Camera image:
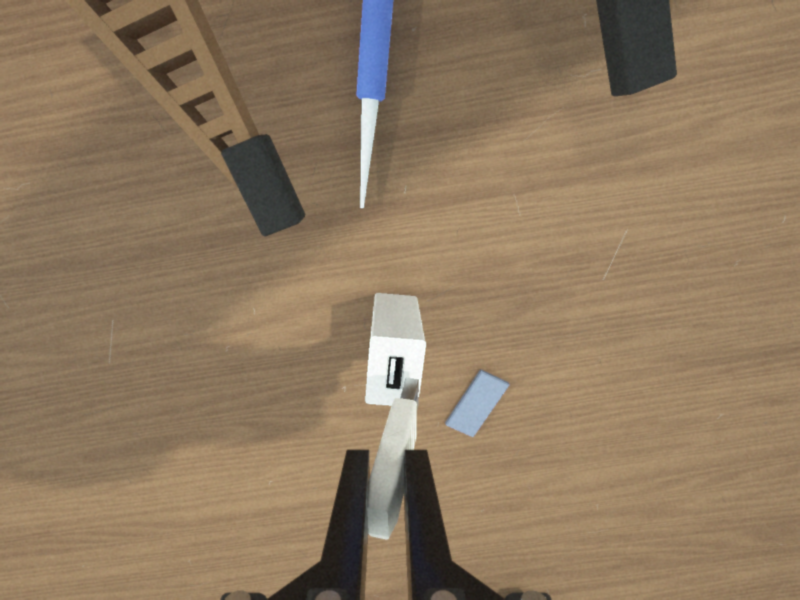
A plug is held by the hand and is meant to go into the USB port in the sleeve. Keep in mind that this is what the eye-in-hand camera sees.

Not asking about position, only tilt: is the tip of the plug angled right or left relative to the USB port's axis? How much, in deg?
right, 14°
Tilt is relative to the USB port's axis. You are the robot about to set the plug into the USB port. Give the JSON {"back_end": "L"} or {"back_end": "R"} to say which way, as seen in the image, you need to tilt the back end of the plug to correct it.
{"back_end": "R"}
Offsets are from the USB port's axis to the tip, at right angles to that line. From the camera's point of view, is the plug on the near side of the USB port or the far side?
The far side.
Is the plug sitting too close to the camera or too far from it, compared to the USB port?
Too far
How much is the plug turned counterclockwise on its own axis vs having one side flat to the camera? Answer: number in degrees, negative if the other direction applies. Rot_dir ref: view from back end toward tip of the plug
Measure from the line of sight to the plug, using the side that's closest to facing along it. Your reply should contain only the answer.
10
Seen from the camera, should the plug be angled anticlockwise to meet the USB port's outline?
No
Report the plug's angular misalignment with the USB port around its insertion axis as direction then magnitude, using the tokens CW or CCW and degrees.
CCW 5
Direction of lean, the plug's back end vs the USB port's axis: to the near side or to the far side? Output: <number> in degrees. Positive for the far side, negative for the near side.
11
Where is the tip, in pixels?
[412, 391]
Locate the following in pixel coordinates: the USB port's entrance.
[394, 372]
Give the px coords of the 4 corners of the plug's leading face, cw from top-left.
[405, 376], [419, 378], [418, 405], [405, 403]
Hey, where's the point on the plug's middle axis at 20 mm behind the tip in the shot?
[400, 437]
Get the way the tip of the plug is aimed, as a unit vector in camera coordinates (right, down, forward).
[0.22, -0.50, 0.83]
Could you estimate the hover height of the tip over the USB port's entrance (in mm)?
4.8 mm
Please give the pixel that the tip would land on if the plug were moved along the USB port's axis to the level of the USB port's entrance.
[411, 383]
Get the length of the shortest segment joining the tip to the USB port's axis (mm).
7.2 mm
